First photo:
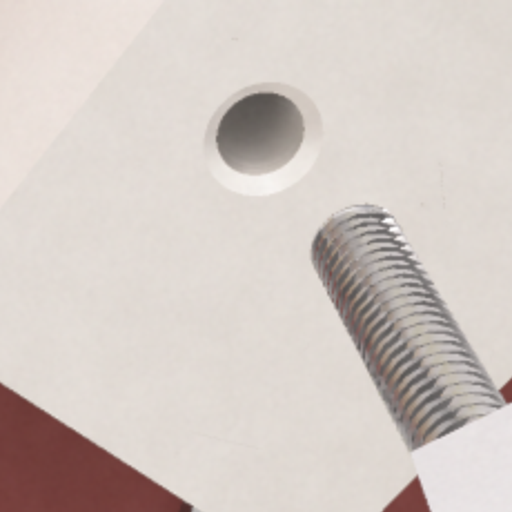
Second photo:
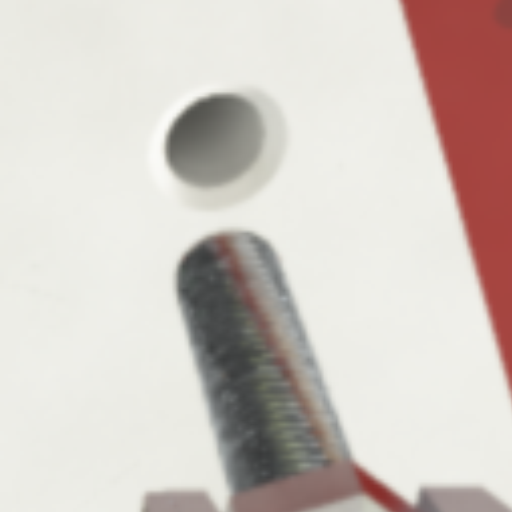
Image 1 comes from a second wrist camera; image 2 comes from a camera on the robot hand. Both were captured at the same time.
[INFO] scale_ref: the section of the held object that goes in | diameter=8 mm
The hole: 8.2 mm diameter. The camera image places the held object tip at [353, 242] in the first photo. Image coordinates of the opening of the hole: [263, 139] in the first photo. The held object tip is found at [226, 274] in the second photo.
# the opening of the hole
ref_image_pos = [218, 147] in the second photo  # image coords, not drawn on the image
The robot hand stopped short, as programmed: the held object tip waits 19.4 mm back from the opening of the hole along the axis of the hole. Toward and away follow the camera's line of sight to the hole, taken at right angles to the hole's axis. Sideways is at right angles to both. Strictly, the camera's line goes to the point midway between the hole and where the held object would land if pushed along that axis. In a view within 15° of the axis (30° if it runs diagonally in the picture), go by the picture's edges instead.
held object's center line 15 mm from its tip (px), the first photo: [405, 334]
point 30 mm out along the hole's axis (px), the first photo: [334, 266]
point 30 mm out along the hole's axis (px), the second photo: [331, 302]
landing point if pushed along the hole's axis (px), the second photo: [163, 177]
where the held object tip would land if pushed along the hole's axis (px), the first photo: [306, 162]

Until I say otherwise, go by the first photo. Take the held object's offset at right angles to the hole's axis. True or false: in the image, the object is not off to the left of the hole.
True

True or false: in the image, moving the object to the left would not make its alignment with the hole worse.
True

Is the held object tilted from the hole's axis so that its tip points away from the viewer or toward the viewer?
toward

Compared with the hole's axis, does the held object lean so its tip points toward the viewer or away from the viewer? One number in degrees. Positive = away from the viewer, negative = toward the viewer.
-8

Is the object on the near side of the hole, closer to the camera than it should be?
No

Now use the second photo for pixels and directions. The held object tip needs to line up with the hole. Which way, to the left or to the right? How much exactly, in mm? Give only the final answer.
4.1 mm right

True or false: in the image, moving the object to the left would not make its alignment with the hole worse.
False
